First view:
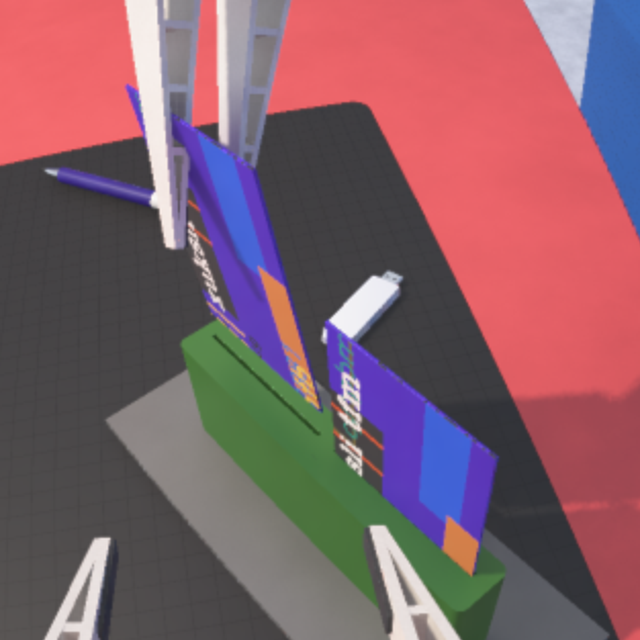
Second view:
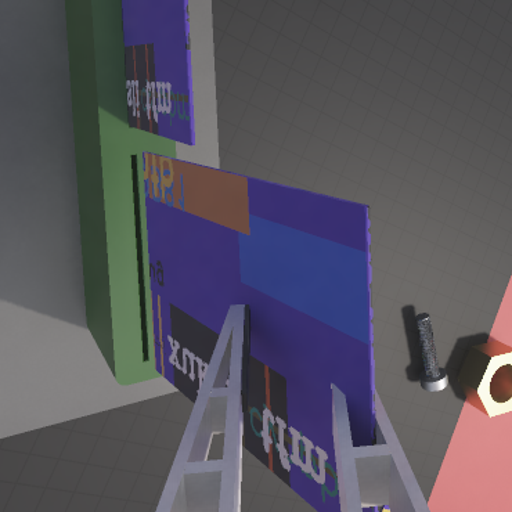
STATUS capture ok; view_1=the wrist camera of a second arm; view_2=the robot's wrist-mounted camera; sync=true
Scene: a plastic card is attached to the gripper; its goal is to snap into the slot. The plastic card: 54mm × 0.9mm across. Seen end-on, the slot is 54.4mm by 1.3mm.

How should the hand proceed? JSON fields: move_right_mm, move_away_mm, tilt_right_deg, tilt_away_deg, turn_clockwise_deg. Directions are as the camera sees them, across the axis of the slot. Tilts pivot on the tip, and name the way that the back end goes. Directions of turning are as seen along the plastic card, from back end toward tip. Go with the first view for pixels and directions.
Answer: {"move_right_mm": -1.3, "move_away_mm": 1.9, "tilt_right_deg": 7, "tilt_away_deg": 4, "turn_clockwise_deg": 0}
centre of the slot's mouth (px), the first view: [263, 381]
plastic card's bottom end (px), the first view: [263, 359]
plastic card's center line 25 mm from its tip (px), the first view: [244, 303]
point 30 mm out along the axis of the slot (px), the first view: [251, 311]
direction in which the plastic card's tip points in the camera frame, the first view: [0.15, 0.63, 0.76]
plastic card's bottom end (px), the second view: [150, 261]
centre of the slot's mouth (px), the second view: [139, 259]
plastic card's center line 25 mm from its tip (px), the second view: [194, 286]
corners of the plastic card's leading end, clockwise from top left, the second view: [142, 157], [146, 157], [158, 362], [154, 363]
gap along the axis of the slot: 12.0 mm
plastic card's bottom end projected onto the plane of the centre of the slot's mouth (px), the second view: [138, 250]
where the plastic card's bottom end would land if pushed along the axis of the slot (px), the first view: [268, 385]
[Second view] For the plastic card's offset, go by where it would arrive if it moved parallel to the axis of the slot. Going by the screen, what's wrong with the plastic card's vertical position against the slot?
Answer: It's high
